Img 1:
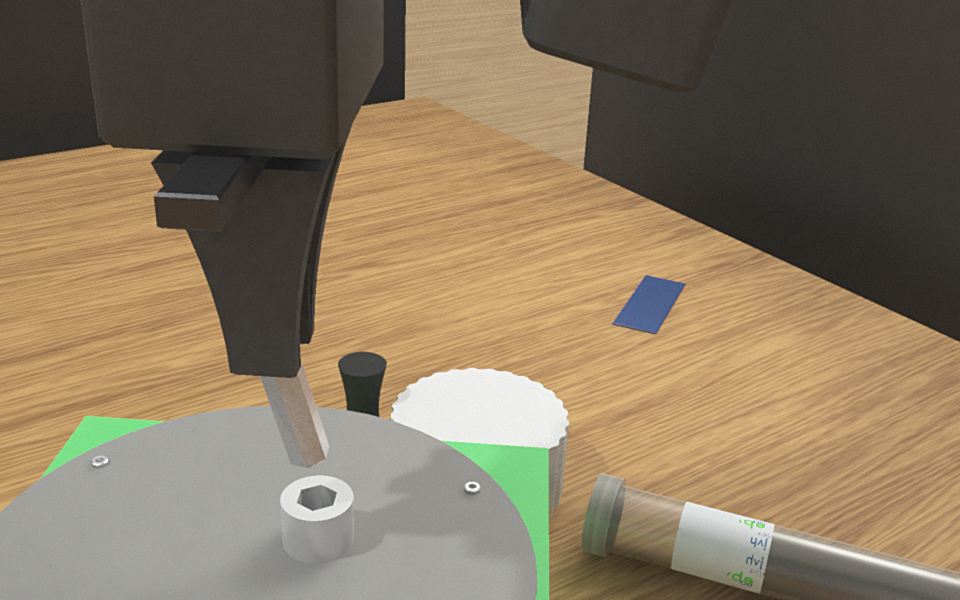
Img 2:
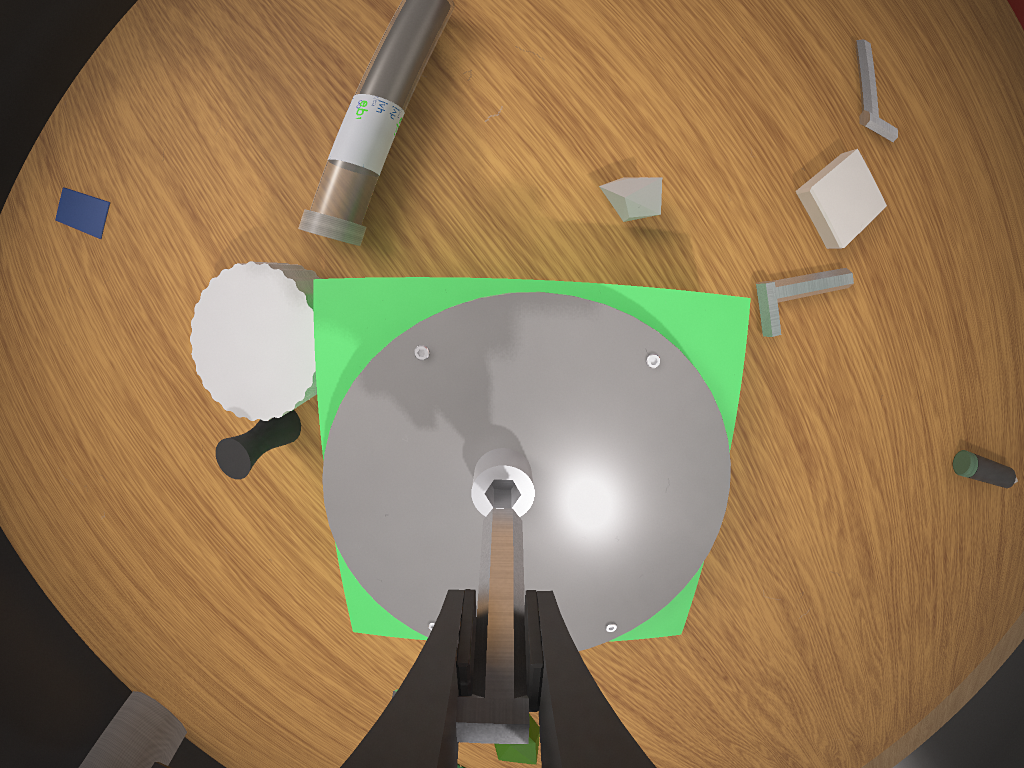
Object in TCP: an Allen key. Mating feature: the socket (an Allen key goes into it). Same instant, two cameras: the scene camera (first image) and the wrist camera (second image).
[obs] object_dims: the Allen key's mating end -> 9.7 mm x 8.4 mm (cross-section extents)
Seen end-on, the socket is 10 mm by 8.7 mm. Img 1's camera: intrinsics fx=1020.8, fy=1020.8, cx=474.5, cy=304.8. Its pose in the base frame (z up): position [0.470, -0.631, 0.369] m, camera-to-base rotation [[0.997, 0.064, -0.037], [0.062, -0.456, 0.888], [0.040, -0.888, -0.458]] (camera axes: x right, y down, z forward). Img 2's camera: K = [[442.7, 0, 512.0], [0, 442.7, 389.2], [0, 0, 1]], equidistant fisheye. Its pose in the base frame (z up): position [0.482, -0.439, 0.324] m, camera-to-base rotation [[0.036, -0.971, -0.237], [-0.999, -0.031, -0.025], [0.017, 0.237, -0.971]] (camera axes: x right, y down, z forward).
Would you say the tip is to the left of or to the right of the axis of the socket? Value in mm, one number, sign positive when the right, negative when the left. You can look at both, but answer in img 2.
0.0
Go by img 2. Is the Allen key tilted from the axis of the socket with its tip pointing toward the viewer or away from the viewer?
toward
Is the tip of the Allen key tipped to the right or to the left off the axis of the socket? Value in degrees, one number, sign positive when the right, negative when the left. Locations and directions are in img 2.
+1
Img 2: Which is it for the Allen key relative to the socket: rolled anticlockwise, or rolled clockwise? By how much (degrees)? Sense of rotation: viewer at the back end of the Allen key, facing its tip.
anticlockwise, 1°
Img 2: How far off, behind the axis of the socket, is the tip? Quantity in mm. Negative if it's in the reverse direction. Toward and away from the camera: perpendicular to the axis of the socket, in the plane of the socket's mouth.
+1.1
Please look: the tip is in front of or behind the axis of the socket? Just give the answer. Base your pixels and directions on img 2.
behind
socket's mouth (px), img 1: (317, 497)
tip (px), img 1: (310, 457)
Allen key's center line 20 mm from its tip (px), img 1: (286, 384)
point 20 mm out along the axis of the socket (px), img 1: (314, 427)
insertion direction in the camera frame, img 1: [-0.04, 0.89, 0.46]
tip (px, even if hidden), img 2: (502, 518)
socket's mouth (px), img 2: (502, 494)
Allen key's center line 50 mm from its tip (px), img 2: (499, 712)
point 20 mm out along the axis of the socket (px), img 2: (502, 533)
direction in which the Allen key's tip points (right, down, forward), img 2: [0.00, -0.47, 0.88]
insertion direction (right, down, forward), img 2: [-0.02, -0.24, 0.97]
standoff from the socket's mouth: 11.4 mm
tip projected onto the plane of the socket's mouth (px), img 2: (502, 497)
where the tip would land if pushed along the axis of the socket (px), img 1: (312, 497)
